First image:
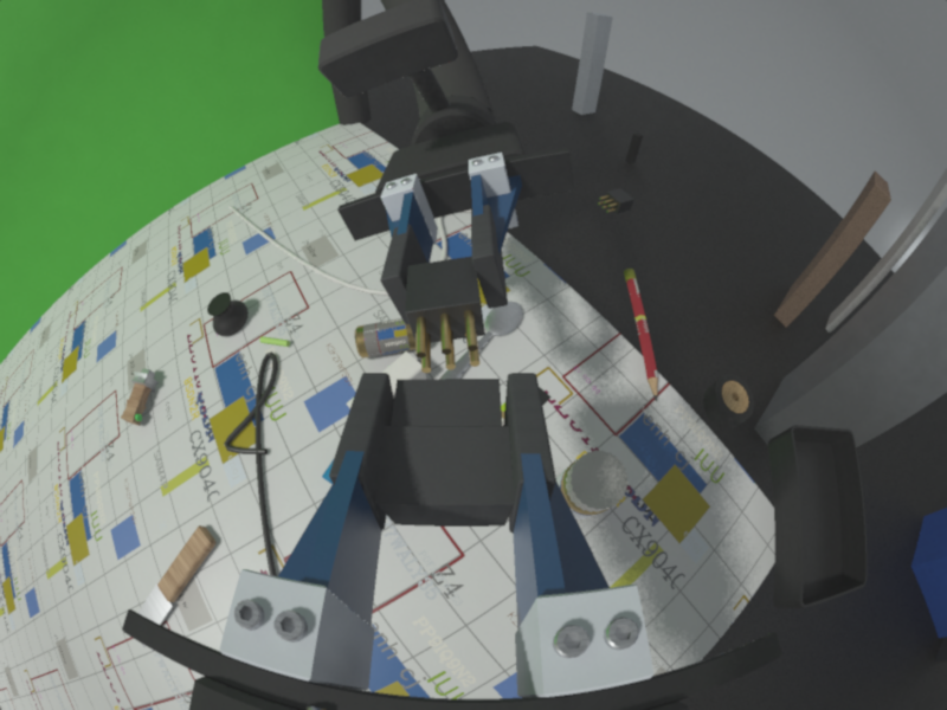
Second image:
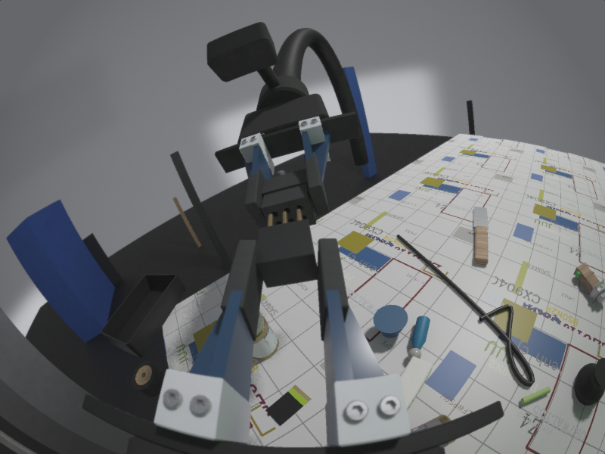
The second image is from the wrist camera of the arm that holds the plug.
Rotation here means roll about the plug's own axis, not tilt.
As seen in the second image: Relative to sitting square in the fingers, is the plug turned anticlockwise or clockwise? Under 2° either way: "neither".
Anticlockwise
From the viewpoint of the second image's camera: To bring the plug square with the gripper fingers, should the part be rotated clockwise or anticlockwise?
Clockwise
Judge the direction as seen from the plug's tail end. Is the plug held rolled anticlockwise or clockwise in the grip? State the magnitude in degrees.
Anticlockwise, 8°
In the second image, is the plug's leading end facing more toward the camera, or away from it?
Away
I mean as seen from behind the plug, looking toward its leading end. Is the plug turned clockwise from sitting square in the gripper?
No
